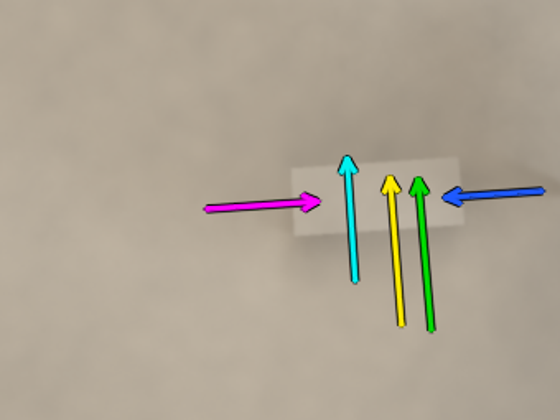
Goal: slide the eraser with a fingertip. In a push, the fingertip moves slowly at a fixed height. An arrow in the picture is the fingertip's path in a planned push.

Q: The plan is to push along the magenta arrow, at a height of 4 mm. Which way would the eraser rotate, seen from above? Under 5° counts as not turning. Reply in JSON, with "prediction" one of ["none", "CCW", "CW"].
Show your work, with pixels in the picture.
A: The push goes from (207, 209) to (317, 201).
In the picture, it goes mostly right.
The center of mass is at (376, 197).
The push's line passes through the center of mass.
Pushing right, through the center of mass, slides it with almost no turn.
Answer: {"prediction": "none"}
